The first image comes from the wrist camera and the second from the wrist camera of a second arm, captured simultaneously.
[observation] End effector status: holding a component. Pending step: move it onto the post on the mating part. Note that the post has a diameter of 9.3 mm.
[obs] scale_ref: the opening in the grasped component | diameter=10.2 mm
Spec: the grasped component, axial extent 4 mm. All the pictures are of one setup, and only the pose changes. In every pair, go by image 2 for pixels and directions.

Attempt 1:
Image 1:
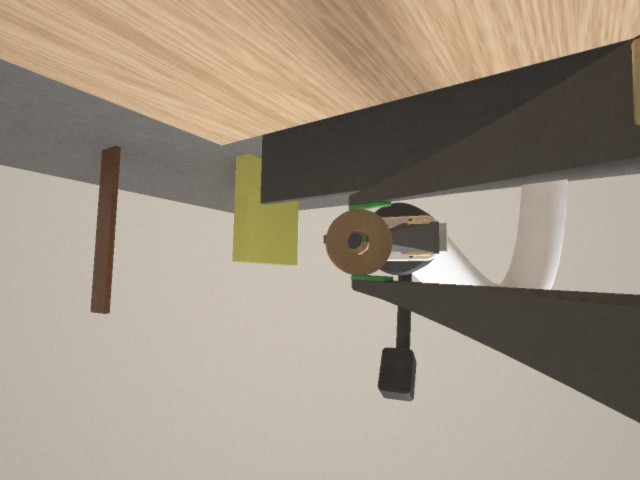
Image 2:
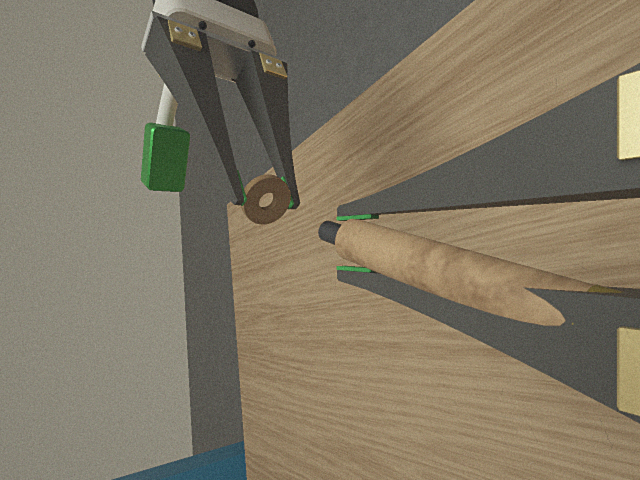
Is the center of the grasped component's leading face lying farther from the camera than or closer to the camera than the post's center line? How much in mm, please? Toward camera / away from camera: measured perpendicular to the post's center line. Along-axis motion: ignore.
2 mm closer
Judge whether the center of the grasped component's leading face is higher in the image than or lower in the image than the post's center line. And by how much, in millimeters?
5 mm higher
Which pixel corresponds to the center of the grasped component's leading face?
[267, 201]
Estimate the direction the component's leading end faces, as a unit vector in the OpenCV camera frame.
[0.50, 0.49, -0.71]

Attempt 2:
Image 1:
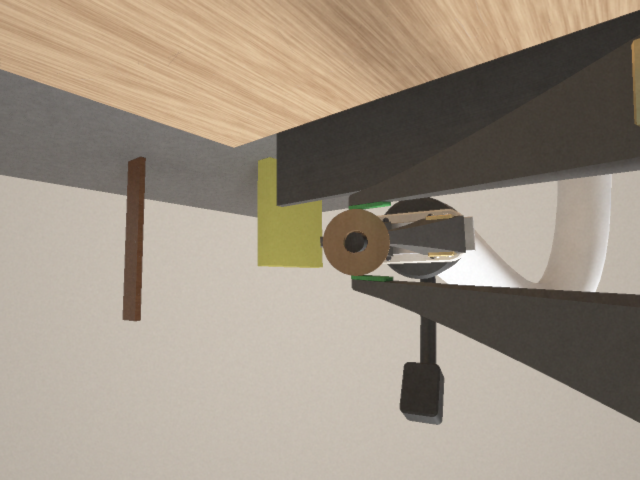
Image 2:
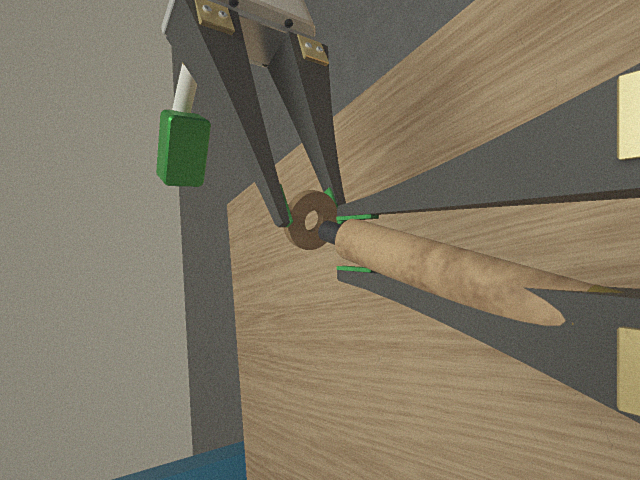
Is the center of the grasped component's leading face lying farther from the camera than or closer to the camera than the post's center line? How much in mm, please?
1 mm closer
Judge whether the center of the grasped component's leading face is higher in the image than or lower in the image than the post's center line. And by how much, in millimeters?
2 mm higher
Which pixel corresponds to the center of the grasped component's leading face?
[314, 221]
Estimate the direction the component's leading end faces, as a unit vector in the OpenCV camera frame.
[0.56, 0.26, -0.79]

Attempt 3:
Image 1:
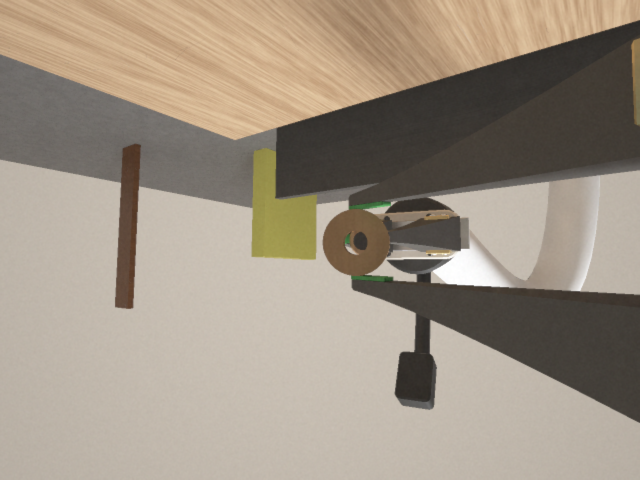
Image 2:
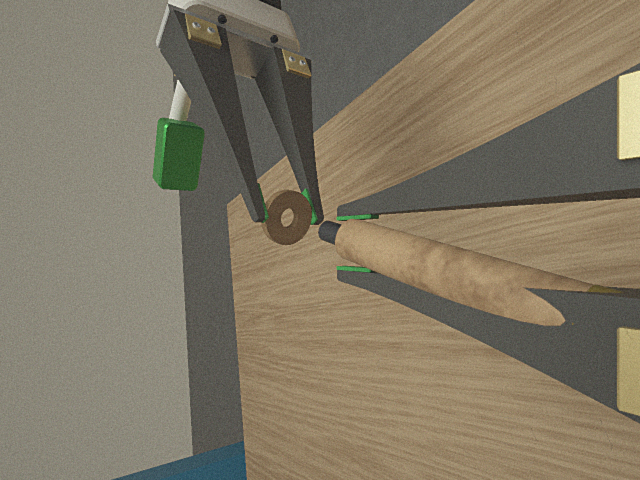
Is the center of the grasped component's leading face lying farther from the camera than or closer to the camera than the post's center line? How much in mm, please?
0 mm
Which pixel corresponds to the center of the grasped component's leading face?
[289, 218]
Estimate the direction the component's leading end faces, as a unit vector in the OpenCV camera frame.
[0.60, 0.22, -0.77]

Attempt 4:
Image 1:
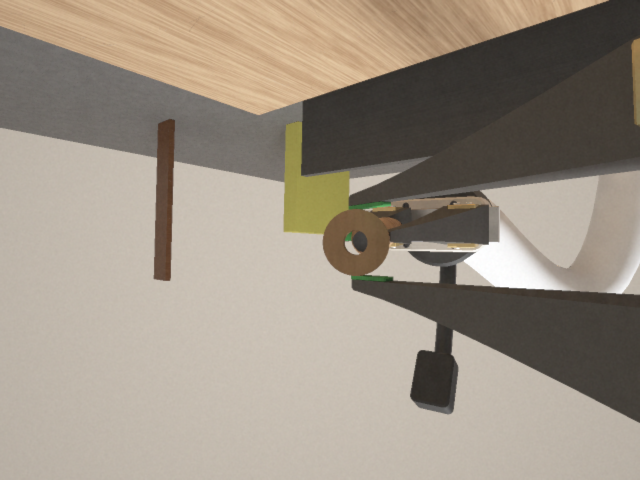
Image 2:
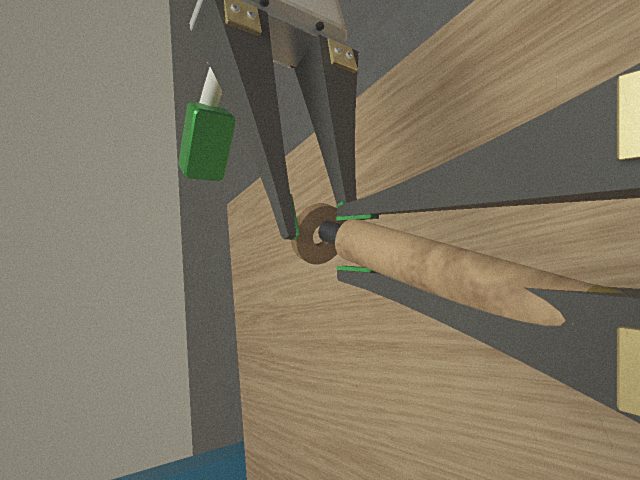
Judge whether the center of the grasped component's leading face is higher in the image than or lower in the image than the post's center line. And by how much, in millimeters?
3 mm lower
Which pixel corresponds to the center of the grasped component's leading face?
[322, 235]
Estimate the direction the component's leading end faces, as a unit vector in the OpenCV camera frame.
[0.53, 0.31, -0.79]

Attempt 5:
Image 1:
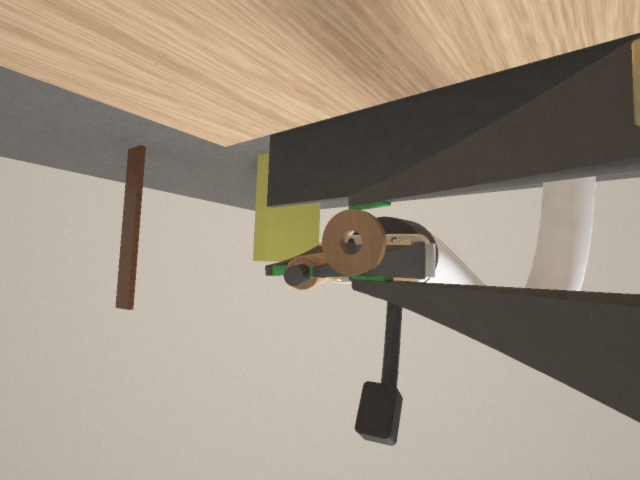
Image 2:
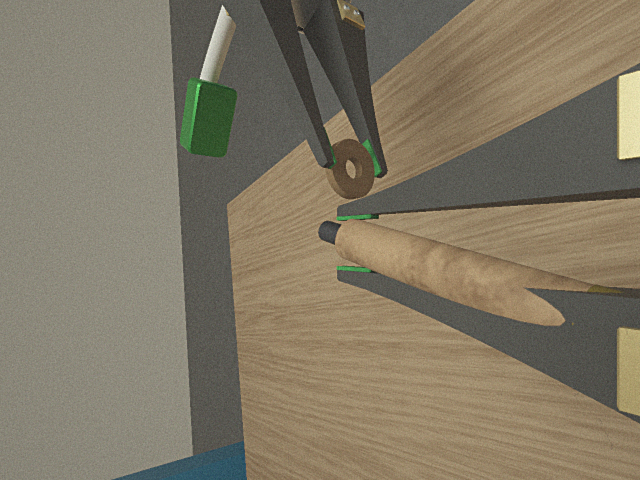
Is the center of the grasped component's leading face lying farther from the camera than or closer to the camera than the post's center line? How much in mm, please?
12 mm farther
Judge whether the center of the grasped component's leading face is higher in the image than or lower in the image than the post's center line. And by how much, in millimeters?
30 mm higher
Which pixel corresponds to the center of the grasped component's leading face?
[354, 168]
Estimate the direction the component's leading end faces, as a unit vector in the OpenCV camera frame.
[0.61, -0.07, -0.79]

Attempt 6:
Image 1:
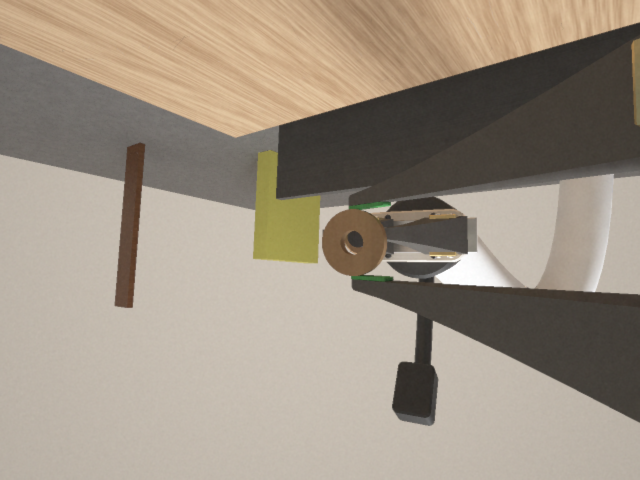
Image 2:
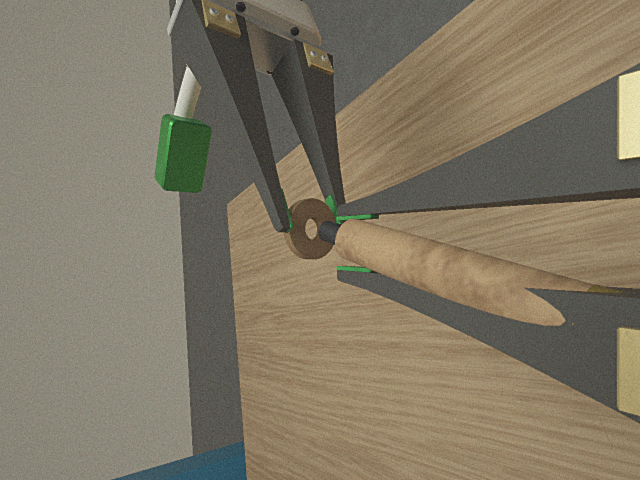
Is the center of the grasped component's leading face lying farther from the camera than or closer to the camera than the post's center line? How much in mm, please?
2 mm closer
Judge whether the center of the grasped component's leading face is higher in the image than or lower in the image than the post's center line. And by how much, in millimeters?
1 mm lower
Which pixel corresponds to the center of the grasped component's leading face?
[314, 228]
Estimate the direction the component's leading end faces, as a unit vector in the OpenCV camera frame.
[0.62, -0.03, -0.78]
